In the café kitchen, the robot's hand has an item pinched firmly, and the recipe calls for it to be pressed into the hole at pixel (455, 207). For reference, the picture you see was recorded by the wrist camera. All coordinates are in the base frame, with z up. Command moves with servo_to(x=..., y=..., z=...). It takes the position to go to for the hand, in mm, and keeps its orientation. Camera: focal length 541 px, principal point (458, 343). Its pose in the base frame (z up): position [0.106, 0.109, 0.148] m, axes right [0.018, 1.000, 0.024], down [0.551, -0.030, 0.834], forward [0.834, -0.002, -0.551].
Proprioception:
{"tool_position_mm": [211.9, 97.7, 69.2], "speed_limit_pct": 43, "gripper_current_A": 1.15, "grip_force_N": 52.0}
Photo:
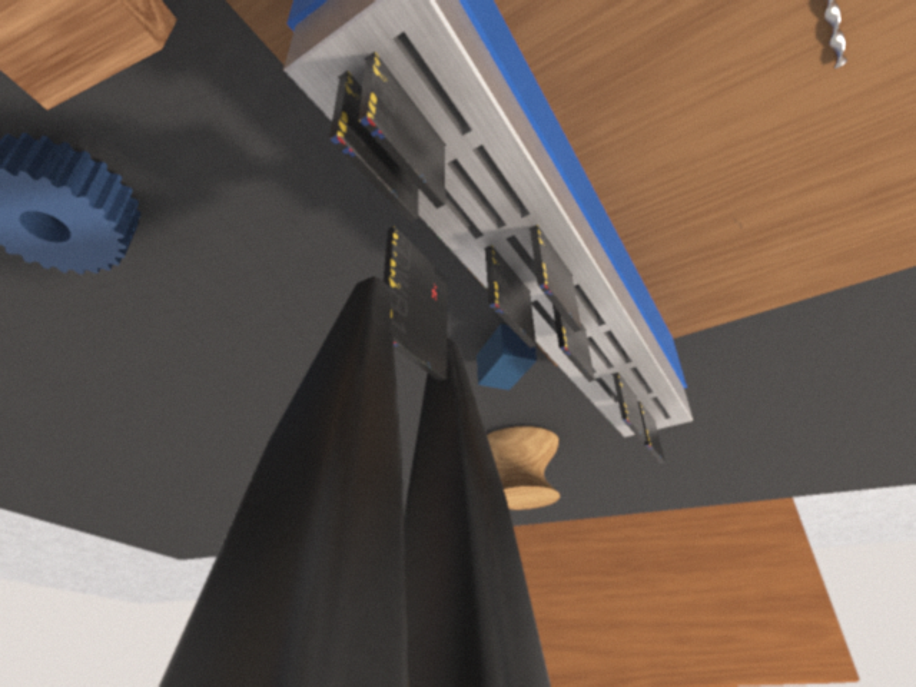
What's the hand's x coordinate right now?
211.9
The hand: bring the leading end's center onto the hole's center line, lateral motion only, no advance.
servo_to(x=200.2, y=107.4, z=69.2)
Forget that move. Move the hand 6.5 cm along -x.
servo_to(x=146.9, y=97.7, z=69.2)
